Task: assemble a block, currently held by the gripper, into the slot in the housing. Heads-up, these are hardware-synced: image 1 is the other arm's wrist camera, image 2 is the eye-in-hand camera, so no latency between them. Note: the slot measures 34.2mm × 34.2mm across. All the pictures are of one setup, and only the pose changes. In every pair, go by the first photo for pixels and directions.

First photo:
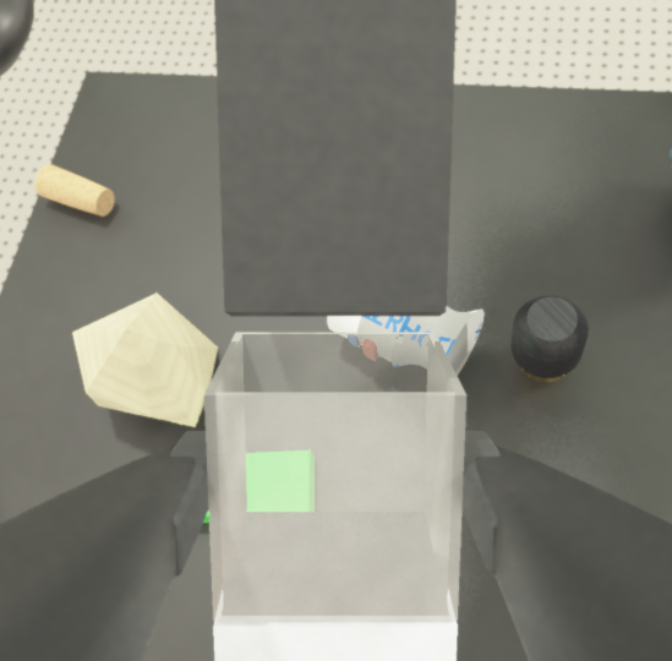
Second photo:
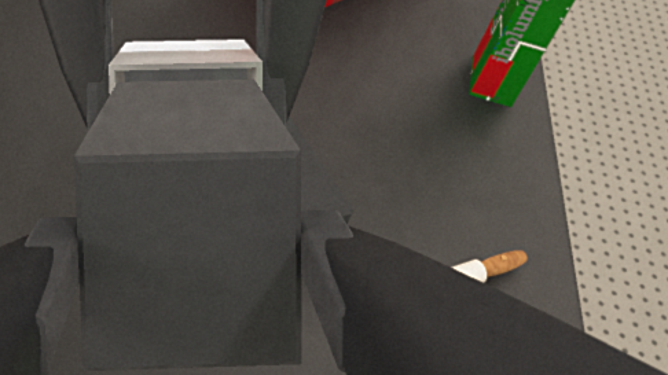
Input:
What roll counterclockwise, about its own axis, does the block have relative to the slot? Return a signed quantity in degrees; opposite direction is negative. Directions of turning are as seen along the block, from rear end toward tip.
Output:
0
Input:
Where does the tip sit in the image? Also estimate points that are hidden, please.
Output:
(335,296)
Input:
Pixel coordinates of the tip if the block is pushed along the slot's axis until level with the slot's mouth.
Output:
(335,359)

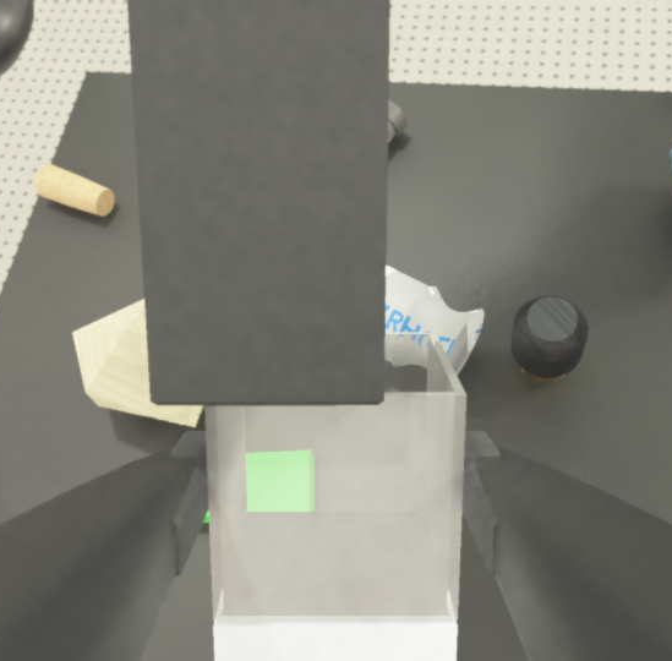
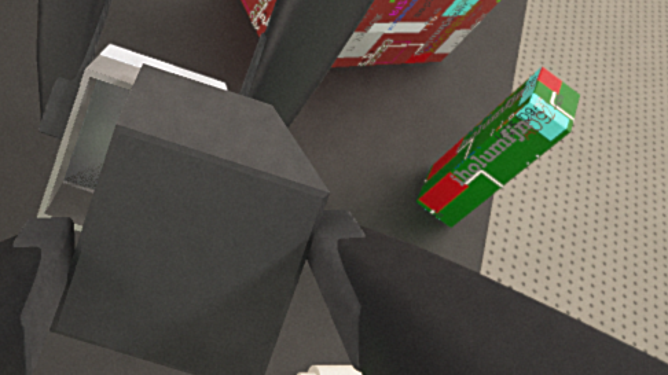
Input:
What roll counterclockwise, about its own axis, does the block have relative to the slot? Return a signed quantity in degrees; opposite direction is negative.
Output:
+1
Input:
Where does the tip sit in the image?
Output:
(274,373)
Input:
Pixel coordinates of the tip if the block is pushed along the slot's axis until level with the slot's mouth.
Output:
(274,374)

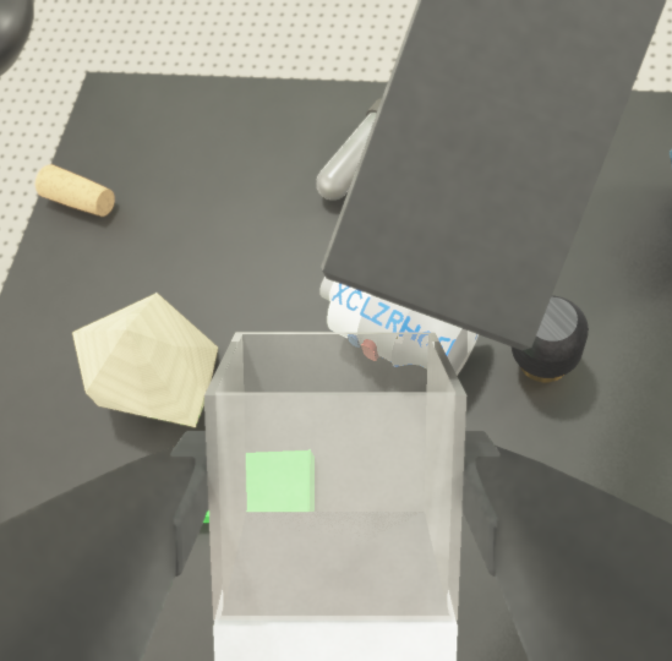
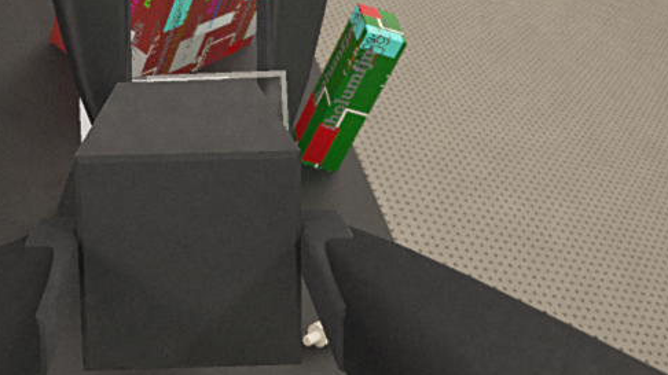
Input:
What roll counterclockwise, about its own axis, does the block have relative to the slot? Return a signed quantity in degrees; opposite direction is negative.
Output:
0
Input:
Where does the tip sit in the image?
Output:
(412,307)
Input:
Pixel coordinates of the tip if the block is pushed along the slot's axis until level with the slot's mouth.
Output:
(411,361)
